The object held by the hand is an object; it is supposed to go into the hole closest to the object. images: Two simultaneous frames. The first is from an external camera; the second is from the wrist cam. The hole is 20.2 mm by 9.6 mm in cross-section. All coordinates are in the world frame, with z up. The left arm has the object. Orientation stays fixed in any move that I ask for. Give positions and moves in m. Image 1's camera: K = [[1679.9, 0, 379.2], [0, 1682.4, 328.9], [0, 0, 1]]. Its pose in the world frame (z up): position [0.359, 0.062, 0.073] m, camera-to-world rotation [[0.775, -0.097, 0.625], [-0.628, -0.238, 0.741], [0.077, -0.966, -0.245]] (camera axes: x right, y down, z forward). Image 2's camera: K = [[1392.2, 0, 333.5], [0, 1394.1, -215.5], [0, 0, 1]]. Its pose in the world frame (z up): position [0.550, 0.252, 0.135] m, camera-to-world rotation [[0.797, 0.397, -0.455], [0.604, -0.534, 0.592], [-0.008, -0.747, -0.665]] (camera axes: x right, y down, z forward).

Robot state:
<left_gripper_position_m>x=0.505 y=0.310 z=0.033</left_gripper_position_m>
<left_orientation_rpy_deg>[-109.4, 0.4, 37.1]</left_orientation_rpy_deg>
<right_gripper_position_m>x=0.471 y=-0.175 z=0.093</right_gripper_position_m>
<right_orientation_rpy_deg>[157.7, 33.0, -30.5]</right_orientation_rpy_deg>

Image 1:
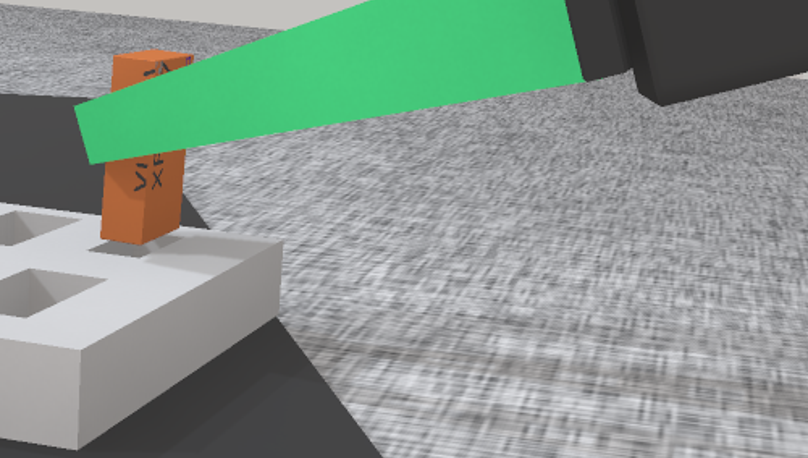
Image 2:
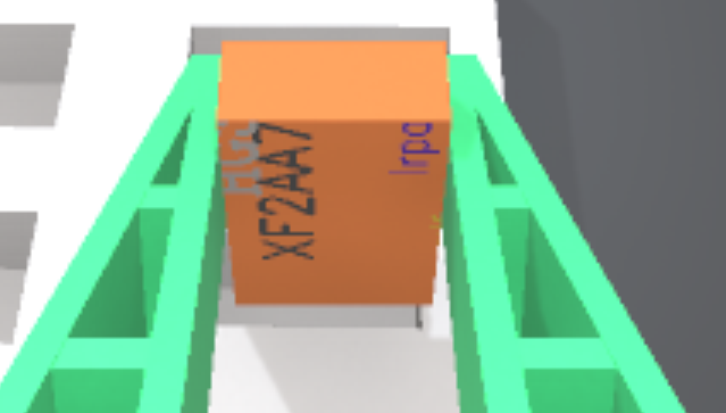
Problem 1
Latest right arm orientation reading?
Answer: [157.7, 33.0, -30.5]
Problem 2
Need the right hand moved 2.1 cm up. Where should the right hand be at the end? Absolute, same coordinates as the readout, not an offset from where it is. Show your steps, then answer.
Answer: Now at x=0.471 y=-0.175 z=0.093
Move by x=0.000 y=0.000 z=0.021
x: 0.471 + 0.000 = 0.471
y: -0.175 + 0.000 = -0.175
z: 0.093 + 0.021 = 0.114
Answer: x=0.471 y=-0.175 z=0.114
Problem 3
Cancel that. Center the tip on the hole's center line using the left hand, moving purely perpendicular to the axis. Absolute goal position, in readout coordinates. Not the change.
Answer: x=0.503 y=0.309 z=0.033
